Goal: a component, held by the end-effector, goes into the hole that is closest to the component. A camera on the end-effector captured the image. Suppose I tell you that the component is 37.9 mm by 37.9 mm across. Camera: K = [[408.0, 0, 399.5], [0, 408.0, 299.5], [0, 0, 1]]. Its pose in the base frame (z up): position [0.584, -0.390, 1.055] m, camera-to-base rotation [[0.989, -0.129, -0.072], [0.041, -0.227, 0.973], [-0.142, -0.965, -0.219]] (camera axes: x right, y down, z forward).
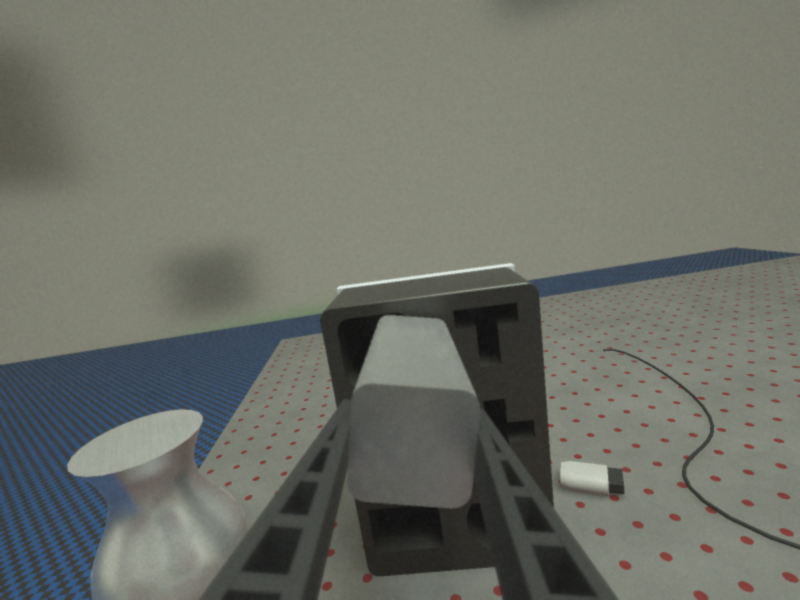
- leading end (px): (410, 350)
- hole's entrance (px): (376, 350)
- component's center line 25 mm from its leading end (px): (410, 364)
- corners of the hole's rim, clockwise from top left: (335, 320), (407, 310), (417, 379), (347, 387)
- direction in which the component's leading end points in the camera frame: [0.02, -0.15, 0.99]
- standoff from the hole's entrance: 6.4 mm
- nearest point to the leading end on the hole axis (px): (375, 354)
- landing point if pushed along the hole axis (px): (410, 346)
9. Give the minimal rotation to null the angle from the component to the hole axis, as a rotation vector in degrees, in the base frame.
[4, 0, -2]
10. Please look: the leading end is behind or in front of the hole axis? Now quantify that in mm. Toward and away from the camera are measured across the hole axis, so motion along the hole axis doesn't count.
5.5 mm in front
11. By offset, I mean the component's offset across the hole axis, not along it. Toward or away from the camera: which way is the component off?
Toward the camera
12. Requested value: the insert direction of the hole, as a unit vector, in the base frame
[0.00, 1.00, 0.00]
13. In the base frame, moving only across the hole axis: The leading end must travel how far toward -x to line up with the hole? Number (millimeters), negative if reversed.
19.5
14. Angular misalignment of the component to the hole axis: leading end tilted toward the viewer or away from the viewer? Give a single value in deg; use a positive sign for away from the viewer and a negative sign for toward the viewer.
5
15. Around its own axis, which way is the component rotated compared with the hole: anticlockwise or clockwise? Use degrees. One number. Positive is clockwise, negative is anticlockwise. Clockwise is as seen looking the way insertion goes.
12
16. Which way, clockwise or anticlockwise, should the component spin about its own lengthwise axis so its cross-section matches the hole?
anticlockwise
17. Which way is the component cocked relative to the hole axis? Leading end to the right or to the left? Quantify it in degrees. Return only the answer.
0 degrees
